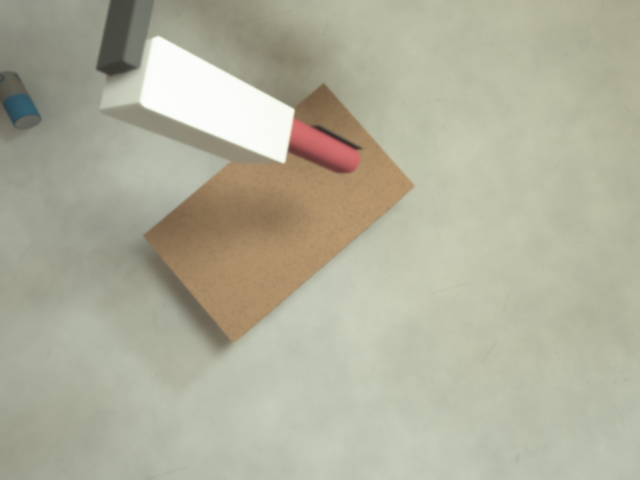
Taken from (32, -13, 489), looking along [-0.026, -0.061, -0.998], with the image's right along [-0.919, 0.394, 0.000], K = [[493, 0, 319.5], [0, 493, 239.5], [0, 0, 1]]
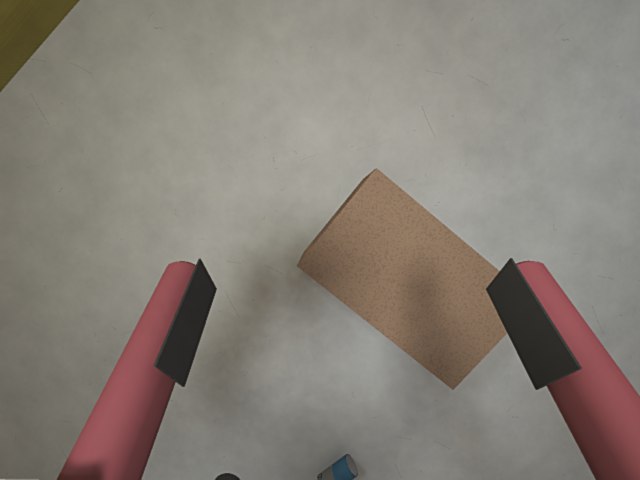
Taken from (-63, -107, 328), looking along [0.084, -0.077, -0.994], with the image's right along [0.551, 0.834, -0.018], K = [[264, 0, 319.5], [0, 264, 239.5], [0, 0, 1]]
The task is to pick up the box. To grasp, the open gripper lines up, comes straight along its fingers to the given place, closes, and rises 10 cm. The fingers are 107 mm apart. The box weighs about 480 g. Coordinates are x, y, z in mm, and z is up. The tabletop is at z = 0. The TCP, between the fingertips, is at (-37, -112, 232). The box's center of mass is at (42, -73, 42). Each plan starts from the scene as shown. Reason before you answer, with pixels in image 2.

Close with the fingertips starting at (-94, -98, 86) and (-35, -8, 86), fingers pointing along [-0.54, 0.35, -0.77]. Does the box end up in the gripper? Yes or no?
Open fingertips: (314, 175) and (434, 174)
Their height above the table: 86 mm
Way in: clear.
The fingers overlap it by 6 mm from their tips.
They meet a corner or a slope.
That's too steep for friction to hold.
Answer: No

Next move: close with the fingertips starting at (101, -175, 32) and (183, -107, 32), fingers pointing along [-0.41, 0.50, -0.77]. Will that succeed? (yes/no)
Open fingertips: (352, 357) and (438, 383)
Their height above the table: 32 mm
Way in: clear.
Between the pads: nothing. They close 24 mm to the side of it.
Answer: no
